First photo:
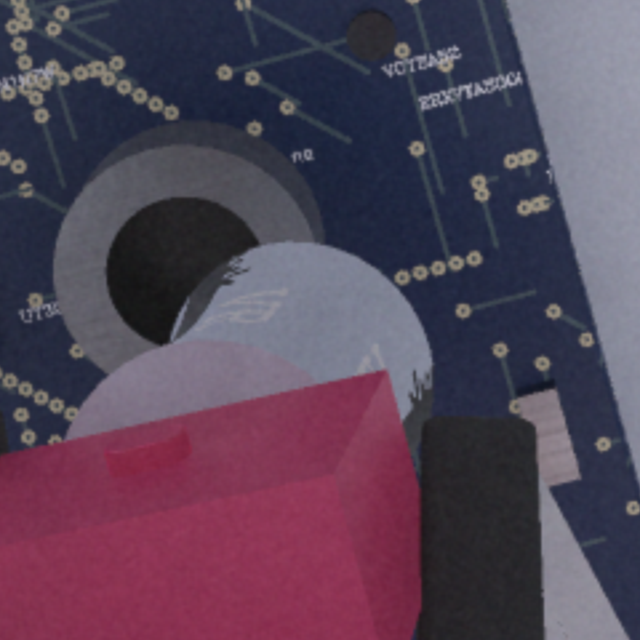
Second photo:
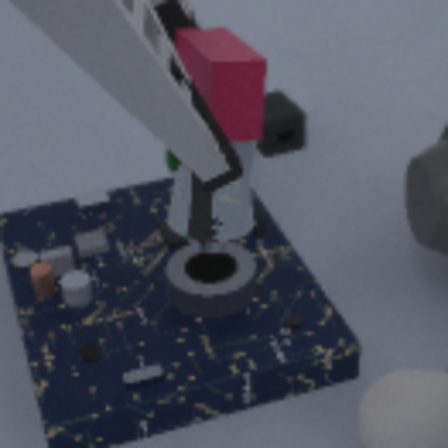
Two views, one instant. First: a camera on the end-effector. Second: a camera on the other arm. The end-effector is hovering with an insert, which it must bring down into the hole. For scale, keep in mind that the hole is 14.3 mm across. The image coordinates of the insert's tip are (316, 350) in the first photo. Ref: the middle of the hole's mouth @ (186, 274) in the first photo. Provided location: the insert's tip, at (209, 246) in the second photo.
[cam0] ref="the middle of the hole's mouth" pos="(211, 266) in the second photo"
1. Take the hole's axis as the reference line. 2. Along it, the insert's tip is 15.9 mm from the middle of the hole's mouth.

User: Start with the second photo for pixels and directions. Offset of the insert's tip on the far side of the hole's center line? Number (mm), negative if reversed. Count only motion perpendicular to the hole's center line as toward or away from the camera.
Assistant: -12.6
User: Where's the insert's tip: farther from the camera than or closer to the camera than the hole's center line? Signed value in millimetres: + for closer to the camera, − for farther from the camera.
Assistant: 12.6
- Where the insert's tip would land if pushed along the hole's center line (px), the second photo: (212, 297)
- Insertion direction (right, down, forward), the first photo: [0.00, -0.14, 0.99]
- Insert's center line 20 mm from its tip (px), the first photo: (258, 439)
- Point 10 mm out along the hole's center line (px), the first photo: (169, 318)
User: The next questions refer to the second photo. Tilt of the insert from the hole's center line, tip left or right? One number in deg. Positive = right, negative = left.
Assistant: -6
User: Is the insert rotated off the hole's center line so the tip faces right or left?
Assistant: Left
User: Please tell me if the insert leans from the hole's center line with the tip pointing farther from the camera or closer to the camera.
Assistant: Closer
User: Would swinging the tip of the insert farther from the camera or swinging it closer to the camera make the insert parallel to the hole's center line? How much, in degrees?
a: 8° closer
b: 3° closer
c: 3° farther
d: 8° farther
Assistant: d
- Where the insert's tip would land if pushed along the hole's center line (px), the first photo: (328, 276)
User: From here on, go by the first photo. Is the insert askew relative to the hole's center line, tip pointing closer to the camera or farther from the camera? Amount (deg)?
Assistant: 4° farther
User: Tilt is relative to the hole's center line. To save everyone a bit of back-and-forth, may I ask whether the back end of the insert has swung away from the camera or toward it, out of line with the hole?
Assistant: Toward
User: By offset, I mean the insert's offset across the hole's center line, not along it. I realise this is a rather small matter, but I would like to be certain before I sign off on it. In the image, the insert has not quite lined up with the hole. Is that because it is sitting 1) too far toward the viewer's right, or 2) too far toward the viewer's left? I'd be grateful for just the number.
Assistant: 1
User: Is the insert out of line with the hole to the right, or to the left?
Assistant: right
